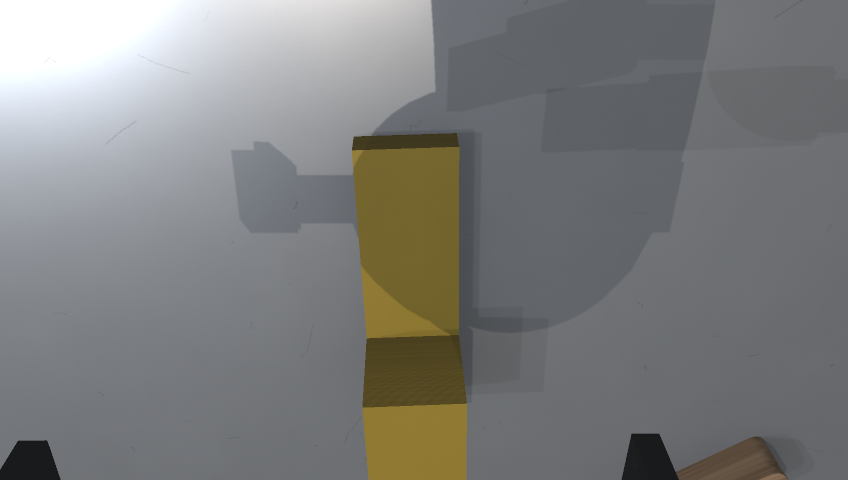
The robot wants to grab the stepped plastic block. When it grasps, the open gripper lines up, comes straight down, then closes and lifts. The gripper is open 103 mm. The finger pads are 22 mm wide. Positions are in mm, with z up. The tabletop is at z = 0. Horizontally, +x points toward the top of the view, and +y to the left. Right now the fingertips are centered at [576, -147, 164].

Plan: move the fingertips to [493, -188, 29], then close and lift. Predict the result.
It's held firmly, and lifts cleanly.
